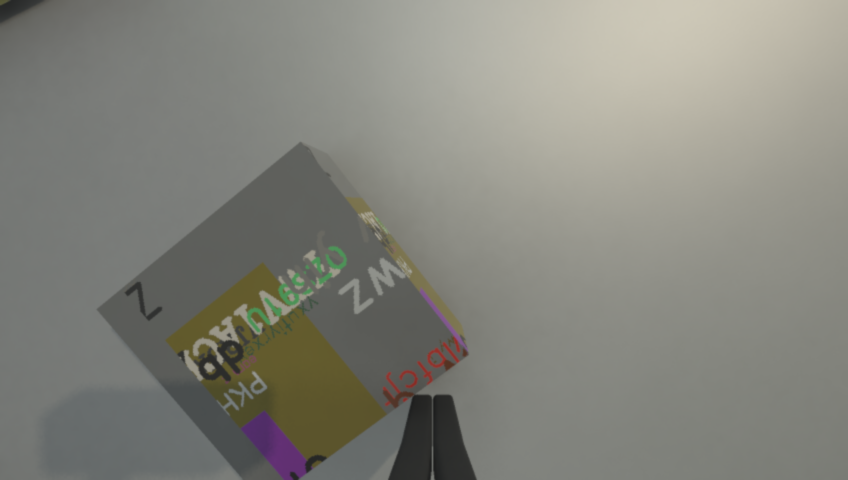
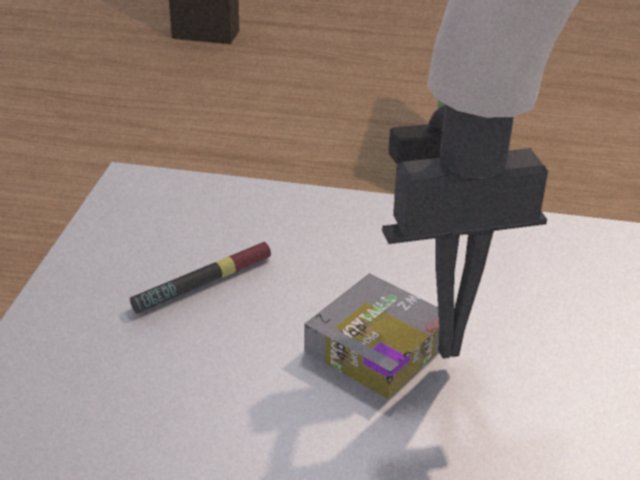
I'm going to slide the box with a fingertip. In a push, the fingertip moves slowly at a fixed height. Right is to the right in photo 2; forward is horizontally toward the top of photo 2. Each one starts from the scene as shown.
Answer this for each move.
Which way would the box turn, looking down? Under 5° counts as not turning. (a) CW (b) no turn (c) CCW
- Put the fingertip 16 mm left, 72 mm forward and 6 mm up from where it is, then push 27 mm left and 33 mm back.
b
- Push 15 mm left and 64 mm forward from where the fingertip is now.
c
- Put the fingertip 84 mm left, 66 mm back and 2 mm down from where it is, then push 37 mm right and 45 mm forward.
c
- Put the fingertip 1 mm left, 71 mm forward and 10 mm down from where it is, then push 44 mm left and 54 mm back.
a
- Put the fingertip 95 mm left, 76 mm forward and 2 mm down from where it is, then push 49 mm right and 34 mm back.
a
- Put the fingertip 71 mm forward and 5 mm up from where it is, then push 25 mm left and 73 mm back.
a
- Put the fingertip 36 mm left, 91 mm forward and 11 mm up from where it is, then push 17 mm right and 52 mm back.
a
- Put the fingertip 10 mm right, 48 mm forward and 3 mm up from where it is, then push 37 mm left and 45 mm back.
a
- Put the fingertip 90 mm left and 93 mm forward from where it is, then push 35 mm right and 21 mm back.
a
